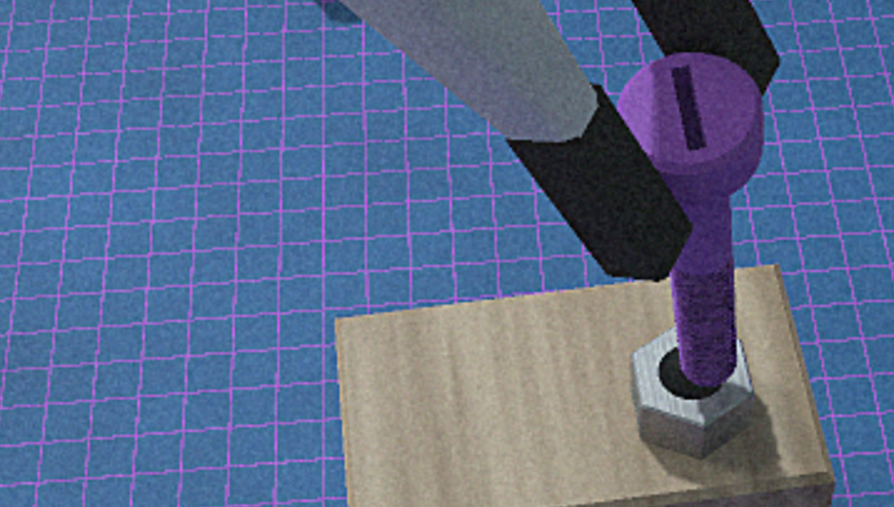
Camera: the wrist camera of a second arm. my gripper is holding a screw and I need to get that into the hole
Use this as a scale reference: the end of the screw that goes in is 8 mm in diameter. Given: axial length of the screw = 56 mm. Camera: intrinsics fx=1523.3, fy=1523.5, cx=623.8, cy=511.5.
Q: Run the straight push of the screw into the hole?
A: Not yet. Tilt the screw's rear end 4° to the right and 8° away from the viewer, pivoting on its tip. Shift the screw 2.2 mm to the left and 1.5 mm away from the viewer. Then push it straight in.
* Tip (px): (708, 361)
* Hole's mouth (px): (692, 371)
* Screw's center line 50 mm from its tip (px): (691, 144)
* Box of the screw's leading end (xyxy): [680, 337, 736, 387]
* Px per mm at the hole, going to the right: 7.2
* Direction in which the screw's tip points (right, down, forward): [0.09, 0.37, 0.92]
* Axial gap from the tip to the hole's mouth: 4.6 mm
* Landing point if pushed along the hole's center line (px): (707, 381)
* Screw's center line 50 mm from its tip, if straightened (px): (729, 91)
